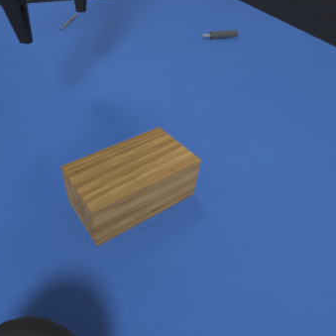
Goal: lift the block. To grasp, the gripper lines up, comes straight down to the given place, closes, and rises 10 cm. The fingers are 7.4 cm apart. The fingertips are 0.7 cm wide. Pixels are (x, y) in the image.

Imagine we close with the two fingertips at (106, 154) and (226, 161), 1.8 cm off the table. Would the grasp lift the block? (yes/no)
no
